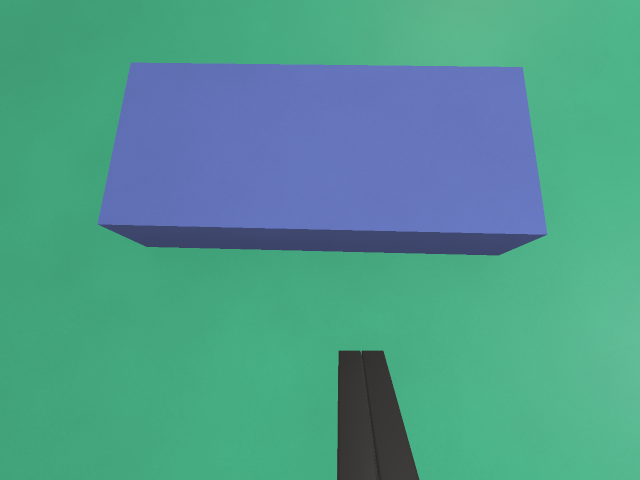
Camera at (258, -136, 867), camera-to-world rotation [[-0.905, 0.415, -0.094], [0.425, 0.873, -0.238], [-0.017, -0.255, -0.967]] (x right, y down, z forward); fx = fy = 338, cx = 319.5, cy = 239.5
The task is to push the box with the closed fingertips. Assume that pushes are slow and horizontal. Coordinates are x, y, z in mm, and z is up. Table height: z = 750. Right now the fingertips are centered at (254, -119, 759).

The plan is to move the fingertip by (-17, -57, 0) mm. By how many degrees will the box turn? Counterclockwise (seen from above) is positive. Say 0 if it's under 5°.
0

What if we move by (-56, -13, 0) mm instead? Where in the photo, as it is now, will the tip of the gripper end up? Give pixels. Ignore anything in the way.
(495, 260)

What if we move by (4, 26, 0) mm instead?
(387, 475)

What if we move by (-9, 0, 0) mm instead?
(384, 362)
